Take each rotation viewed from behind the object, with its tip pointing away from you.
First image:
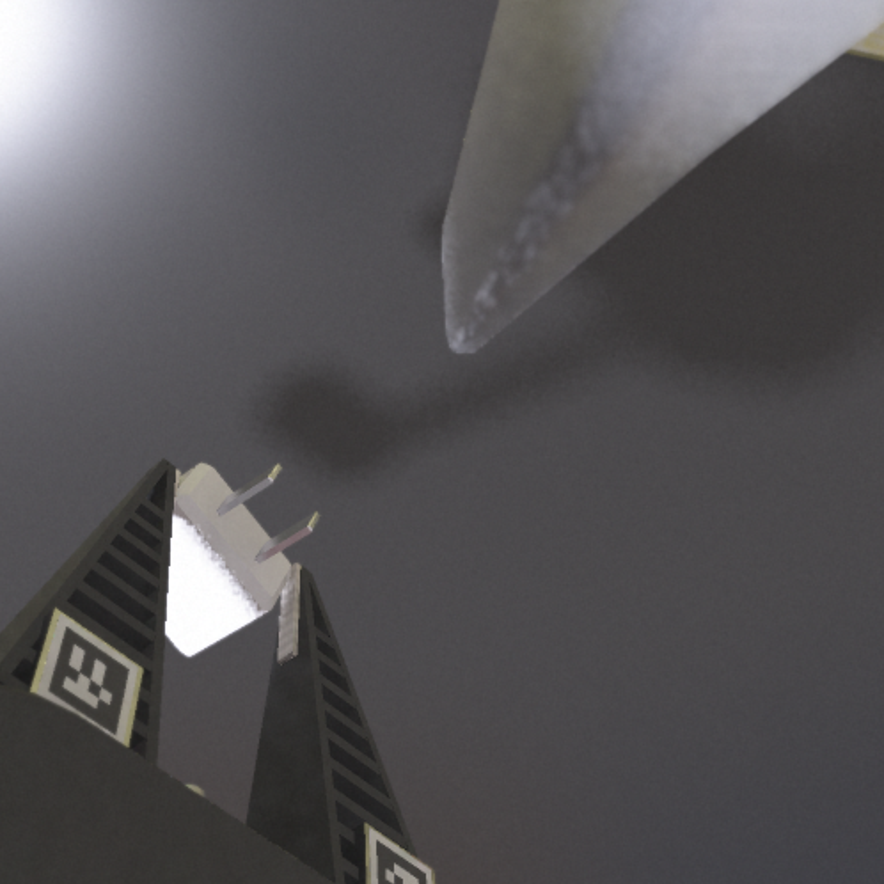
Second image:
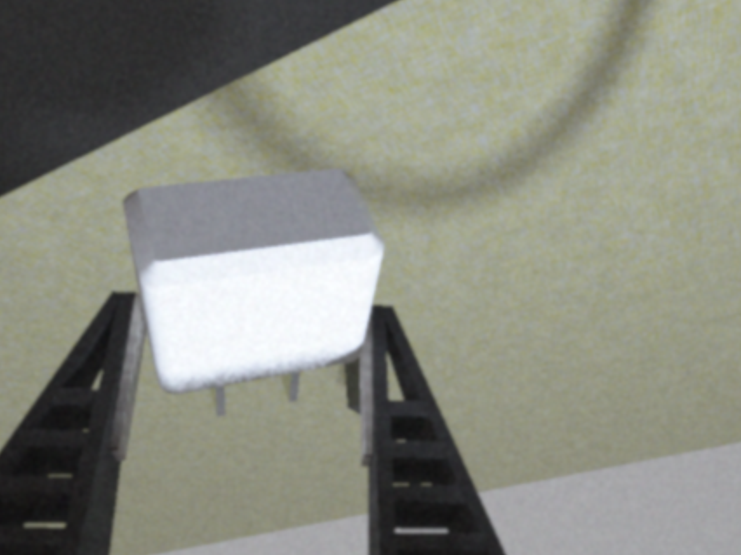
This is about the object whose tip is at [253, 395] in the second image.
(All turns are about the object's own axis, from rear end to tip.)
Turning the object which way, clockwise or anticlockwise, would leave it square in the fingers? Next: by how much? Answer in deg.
Clockwise, 18°
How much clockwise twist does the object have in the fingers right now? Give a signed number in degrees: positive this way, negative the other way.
-18
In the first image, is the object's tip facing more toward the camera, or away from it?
Toward
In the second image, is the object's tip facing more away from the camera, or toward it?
Away
